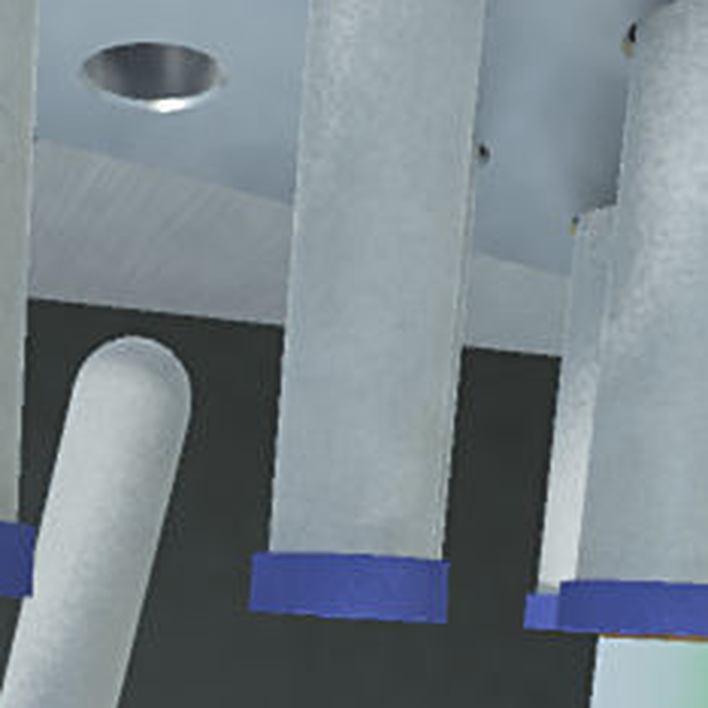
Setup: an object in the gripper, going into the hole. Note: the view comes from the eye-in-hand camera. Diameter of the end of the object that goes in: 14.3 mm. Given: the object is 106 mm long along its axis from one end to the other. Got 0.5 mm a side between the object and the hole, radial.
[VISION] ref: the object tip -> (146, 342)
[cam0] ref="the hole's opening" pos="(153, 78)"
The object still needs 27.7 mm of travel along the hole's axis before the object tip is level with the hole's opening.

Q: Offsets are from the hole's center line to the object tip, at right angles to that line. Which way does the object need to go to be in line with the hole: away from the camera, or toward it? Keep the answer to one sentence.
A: It needs to go toward the camera.
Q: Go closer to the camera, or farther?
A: Closer.
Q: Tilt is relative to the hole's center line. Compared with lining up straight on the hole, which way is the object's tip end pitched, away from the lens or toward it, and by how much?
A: Away from the lens, 2°
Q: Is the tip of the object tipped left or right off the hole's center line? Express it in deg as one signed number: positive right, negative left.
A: 11
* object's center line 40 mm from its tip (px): (66, 667)
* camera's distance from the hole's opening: 15.4 cm
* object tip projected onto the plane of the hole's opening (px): (160, 94)
